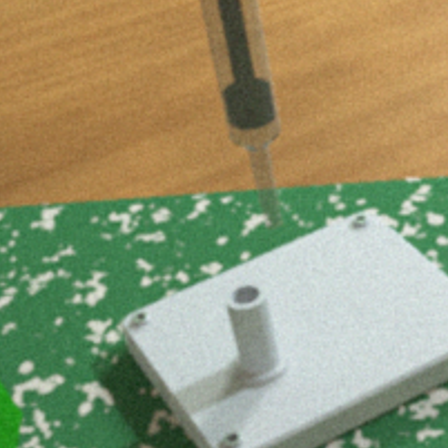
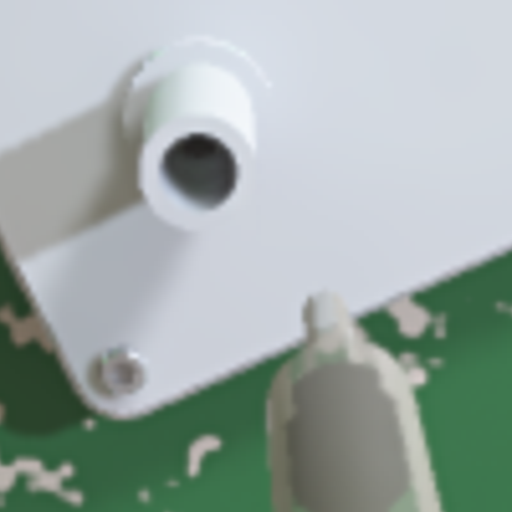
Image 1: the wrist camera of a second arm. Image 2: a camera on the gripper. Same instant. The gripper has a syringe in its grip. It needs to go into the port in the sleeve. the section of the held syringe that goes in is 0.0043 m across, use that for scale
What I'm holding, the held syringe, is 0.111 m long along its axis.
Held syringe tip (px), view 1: (273, 224)
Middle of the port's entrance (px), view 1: (245, 294)
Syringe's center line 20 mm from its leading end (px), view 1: (257, 141)
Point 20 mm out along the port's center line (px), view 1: (228, 223)
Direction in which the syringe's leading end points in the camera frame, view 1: [0.12, 0.70, 0.70]
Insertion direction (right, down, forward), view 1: [0.12, 0.70, 0.70]
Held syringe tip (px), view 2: (325, 311)
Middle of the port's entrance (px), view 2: (198, 173)
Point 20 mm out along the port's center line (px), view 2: (197, 238)
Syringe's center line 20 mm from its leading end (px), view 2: (338, 399)
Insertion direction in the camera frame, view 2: [0.00, -0.47, 0.88]
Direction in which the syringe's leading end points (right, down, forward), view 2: [0.00, -0.47, 0.88]
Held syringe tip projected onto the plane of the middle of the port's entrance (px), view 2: (313, 235)
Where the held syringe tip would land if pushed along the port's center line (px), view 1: (289, 303)
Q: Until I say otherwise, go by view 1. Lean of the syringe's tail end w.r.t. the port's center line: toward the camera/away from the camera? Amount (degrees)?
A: 0°
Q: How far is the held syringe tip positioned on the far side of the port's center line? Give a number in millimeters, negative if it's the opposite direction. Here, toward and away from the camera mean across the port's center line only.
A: -6
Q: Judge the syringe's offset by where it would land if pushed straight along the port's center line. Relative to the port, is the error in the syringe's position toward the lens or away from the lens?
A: Toward the lens
